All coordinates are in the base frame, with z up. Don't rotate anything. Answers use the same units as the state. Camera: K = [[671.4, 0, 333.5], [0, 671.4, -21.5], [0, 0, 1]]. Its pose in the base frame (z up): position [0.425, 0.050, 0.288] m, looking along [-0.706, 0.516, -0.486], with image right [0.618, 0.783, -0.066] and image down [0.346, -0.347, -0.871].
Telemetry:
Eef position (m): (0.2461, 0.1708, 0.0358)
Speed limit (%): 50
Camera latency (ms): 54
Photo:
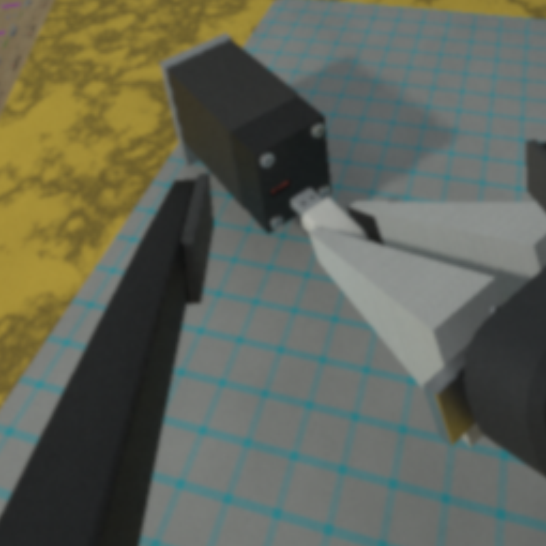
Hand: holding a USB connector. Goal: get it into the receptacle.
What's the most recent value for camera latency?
54 ms
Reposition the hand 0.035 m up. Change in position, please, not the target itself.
(0.0000, 0.0000, 0.0350)
